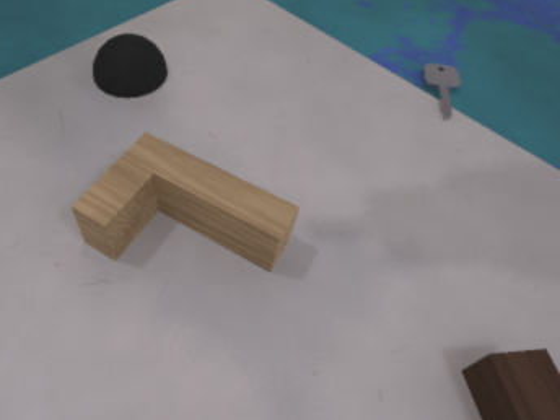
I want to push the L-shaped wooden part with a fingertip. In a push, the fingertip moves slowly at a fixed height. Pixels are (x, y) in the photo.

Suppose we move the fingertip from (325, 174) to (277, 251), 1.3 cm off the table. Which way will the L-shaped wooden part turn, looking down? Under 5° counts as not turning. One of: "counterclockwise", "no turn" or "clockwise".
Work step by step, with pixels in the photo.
In the photo, it goes mostly down.
The center of mass is at (180, 202).
The push's line passes right of the center of mass.
Pushing down, right of the center of mass, turns it clockwise.
Answer: clockwise
